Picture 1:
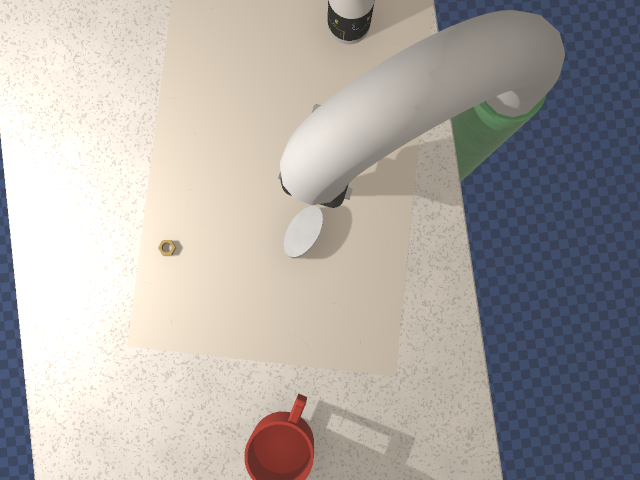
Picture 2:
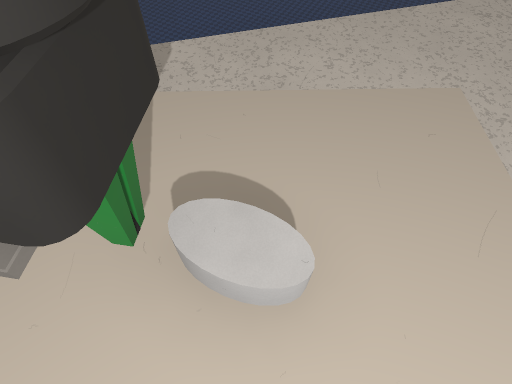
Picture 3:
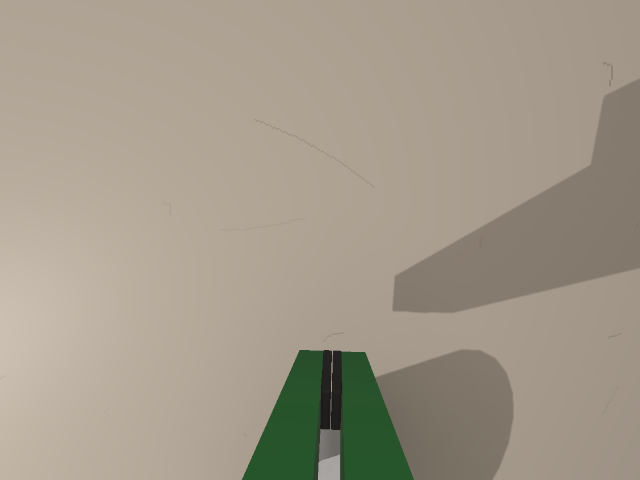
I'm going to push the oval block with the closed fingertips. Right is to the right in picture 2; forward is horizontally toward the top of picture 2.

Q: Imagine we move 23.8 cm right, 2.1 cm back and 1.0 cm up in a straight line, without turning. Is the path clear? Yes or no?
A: No
